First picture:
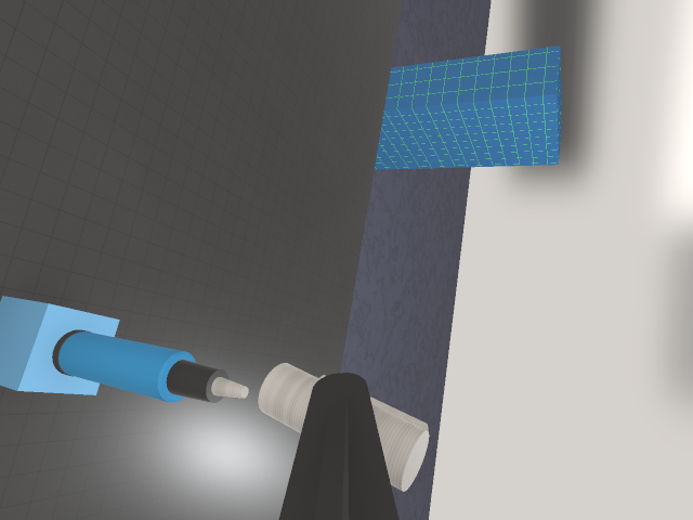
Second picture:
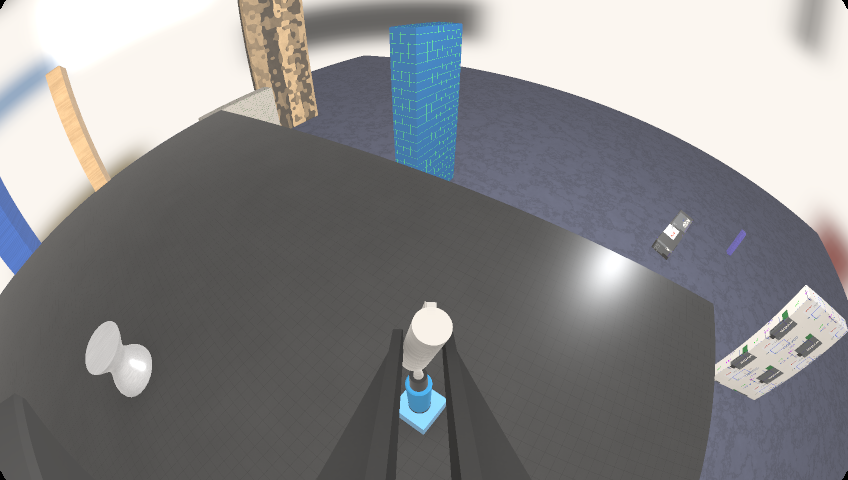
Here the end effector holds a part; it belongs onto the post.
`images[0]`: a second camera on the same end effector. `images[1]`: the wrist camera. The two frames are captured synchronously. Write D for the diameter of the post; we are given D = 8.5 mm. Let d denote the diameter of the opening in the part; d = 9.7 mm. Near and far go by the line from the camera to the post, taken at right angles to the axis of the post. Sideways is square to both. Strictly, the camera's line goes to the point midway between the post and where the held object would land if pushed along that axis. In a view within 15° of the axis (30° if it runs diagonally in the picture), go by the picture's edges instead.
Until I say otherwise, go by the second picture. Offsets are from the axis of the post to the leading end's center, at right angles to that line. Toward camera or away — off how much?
2.4 mm away from the camera.
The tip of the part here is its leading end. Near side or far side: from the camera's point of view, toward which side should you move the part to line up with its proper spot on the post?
Near side
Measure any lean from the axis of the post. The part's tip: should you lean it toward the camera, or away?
toward
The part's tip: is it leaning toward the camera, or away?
away
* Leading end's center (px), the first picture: (275, 387)
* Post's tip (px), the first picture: (245, 392)
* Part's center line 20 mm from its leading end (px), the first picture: (351, 426)
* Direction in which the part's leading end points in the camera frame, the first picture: [-0.84, -0.26, 0.48]
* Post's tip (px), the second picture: (418, 368)
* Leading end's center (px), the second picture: (414, 356)
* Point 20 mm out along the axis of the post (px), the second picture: (417, 348)
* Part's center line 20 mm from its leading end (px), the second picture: (423, 341)
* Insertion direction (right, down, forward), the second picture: [0.00, 0.70, 0.71]
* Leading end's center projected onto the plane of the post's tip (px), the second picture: (414, 363)
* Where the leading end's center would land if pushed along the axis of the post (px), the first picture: (250, 381)
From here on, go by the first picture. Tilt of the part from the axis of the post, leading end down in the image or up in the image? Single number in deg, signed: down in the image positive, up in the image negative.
-12
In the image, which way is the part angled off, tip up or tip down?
Tip up
